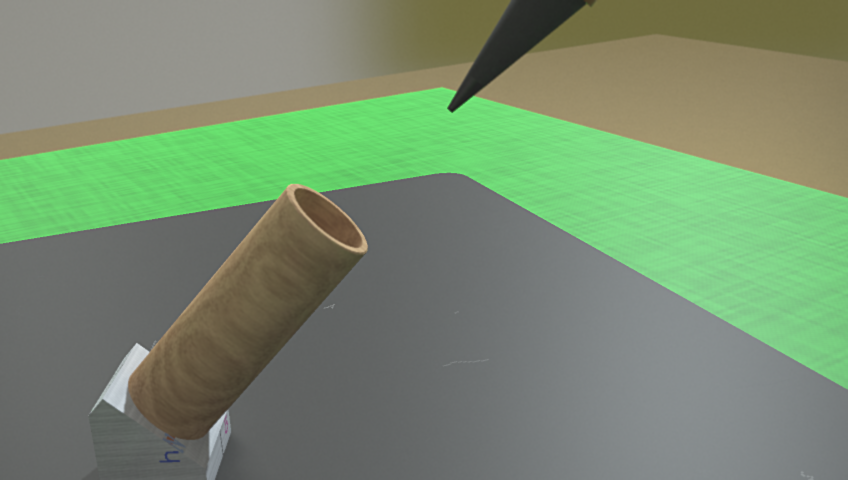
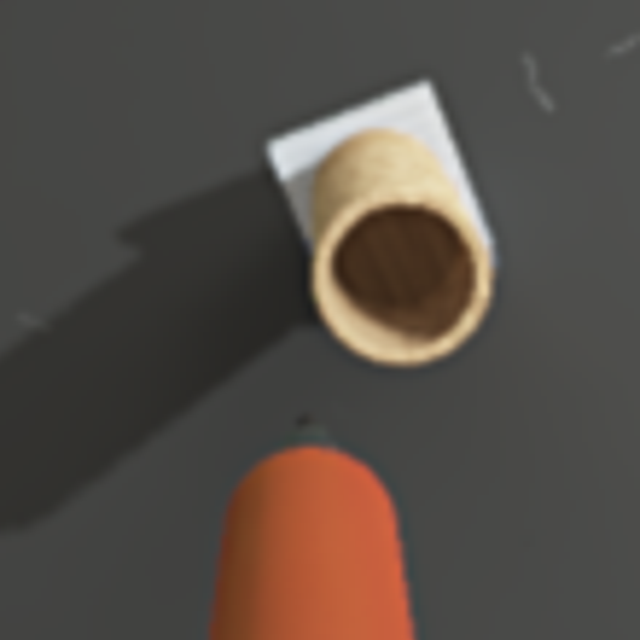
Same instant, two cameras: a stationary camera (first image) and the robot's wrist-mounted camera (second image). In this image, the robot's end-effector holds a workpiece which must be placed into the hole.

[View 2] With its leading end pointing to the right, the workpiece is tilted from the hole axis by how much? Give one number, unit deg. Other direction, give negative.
0
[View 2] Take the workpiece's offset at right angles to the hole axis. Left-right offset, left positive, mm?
13.1 mm
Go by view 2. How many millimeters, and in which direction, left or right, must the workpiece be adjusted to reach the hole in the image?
13.1 mm, right
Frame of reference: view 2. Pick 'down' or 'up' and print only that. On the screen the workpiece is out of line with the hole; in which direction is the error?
down
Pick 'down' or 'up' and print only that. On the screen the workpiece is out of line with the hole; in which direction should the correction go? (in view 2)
up
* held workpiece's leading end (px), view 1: [449, 110]
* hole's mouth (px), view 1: [328, 217]
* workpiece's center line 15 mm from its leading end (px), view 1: [496, 56]
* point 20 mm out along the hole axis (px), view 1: [382, 155]
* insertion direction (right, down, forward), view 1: [-0.65, 0.72, 0.26]
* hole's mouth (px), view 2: [402, 276]
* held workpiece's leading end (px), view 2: [308, 421]
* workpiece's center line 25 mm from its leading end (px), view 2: [308, 497]
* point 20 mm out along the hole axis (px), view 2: [411, 310]
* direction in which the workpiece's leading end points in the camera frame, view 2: [0.01, -0.02, 1.00]
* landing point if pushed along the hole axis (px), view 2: [307, 333]
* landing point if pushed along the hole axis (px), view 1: [331, 246]
